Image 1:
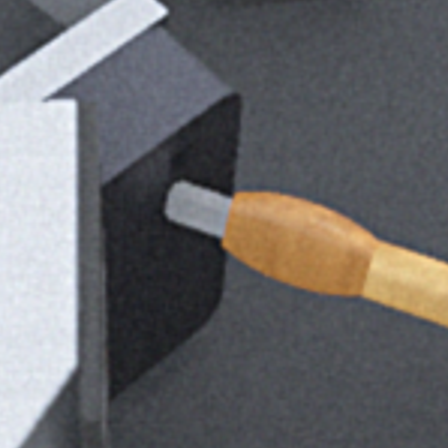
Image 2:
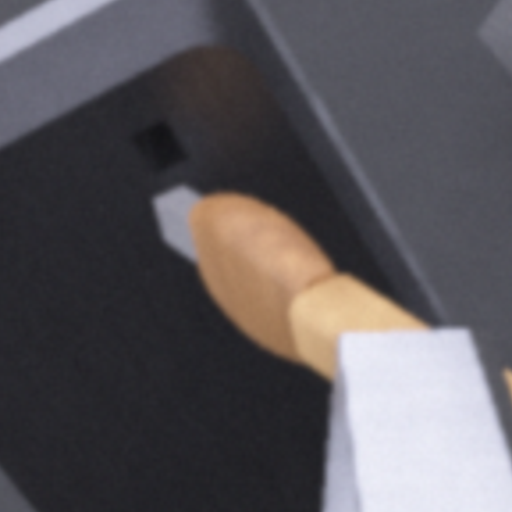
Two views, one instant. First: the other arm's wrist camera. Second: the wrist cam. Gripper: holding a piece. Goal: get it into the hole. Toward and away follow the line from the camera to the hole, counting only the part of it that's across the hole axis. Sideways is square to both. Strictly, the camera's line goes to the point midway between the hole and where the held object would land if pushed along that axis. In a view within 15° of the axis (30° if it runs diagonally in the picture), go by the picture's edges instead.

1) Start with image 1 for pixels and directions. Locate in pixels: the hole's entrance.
[180, 160]

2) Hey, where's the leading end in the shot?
[170, 198]

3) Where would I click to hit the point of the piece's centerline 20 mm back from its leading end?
[307, 246]

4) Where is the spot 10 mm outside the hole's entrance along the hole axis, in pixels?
[231, 206]

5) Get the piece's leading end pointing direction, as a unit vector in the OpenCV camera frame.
[-0.93, -0.31, 0.20]

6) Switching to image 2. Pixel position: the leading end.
[169, 210]

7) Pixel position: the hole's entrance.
[160, 147]

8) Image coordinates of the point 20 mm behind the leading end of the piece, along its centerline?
[273, 281]

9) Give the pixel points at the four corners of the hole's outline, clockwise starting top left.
[129, 137], [164, 118], [190, 158], [155, 176]

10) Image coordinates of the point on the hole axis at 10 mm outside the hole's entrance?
[168, 207]

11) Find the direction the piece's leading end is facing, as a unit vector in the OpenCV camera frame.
[-0.41, -0.34, 0.85]

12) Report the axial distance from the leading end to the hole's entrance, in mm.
0.9

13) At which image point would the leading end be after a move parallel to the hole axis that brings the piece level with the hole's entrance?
[169, 204]

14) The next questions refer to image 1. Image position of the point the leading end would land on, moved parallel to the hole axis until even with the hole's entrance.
[166, 194]

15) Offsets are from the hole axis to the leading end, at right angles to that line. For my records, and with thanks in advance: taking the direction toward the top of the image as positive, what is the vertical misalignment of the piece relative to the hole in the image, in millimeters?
-4.7 mm

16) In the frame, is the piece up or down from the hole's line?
It's down from the line in the frame.

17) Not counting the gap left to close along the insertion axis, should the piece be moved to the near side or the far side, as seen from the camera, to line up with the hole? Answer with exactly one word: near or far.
near

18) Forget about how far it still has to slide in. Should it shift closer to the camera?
Yes

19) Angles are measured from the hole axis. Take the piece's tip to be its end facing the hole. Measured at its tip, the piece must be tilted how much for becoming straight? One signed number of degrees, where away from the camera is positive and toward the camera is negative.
+12°

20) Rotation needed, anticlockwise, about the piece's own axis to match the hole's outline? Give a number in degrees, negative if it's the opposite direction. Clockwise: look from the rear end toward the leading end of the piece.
18

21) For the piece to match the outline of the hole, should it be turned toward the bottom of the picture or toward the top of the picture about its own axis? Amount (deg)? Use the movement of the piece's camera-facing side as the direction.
18° down

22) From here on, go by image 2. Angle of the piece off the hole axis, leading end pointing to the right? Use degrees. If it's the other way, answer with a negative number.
-23

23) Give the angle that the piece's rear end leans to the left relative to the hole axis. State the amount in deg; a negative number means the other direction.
-23

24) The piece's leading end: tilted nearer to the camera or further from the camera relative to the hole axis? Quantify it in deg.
10° further
